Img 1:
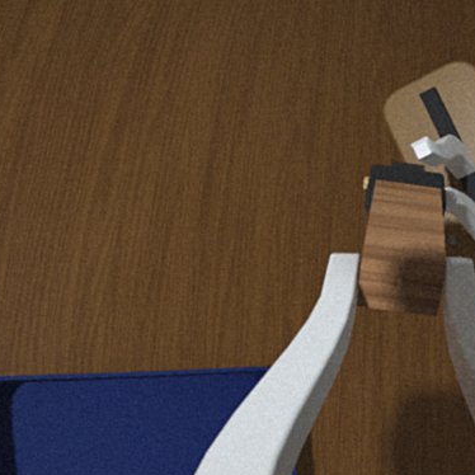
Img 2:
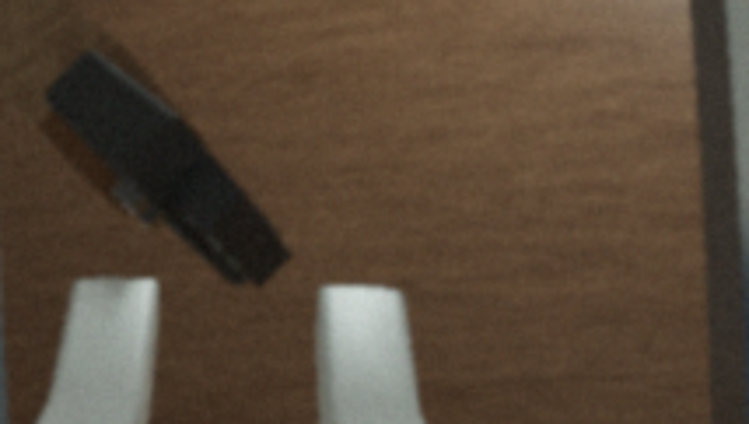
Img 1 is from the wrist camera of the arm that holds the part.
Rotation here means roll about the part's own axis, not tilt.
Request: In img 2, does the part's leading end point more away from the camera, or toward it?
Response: toward

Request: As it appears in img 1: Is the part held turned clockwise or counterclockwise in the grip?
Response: clockwise

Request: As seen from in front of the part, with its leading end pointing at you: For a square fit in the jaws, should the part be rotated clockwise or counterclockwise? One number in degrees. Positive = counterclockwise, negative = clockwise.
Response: -6

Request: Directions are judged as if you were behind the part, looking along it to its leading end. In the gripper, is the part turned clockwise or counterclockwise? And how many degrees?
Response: 6 degrees clockwise

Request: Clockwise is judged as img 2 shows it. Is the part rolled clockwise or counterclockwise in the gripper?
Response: counterclockwise

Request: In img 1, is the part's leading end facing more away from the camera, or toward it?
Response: away
